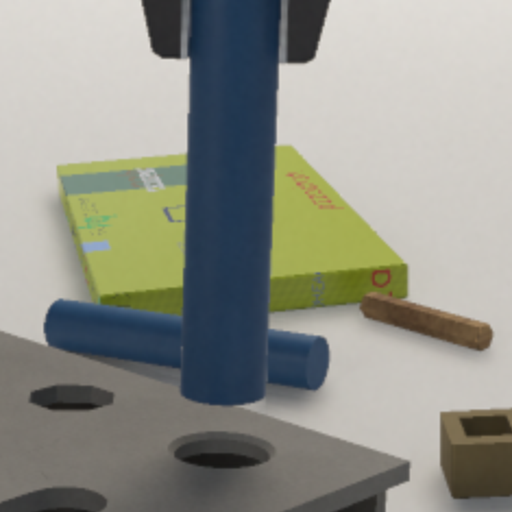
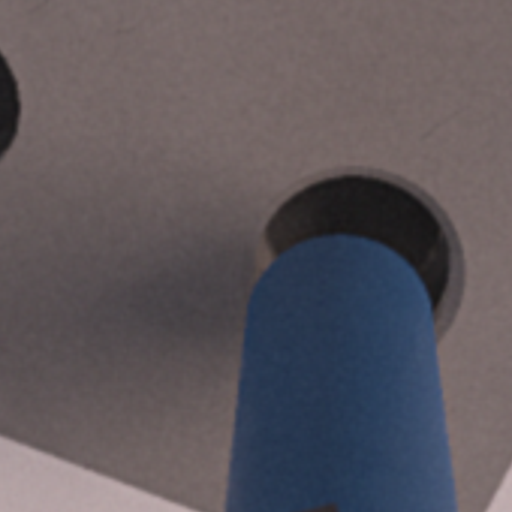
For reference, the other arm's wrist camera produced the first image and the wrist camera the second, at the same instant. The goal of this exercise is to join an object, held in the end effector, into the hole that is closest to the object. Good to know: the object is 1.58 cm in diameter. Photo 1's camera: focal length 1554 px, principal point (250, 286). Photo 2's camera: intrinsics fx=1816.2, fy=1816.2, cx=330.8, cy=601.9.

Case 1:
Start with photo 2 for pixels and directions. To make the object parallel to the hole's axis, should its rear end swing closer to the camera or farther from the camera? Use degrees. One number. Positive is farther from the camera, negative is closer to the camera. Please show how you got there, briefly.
If it were straight, the object would be seen about 21° from end-on
It's seen about 21° from end-on
Its rear end leans 21 - 21 = 0°
Final answer: 0
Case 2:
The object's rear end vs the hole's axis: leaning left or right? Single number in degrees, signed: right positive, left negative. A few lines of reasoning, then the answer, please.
Tip at (339, 325)
30 mm back along its center line: (340, 482)
If it were straight, that would be at (336, 483)
The difference has a component of 4.1 px right
At about 14.29 px/mm, that's 4.1 / 14.29 = 0.3 mm
Its rear end leans asin(0.3 / 30) = 1° that way, so its tip points left
Final answer: 1
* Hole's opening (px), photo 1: (222, 449)
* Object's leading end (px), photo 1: (222, 392)
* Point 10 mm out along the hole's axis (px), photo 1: (223, 398)
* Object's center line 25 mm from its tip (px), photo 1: (227, 259)
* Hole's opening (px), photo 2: (353, 276)
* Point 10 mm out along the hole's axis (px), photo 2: (353, 317)
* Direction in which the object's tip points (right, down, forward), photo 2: [0.00, -0.50, 0.87]
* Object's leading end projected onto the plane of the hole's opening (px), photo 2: (339, 278)
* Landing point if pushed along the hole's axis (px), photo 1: (220, 451)
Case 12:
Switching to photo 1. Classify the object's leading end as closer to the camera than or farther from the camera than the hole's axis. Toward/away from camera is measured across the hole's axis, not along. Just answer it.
Closer
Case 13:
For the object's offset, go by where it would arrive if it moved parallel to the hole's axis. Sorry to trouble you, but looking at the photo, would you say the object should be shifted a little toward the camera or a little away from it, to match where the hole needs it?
away
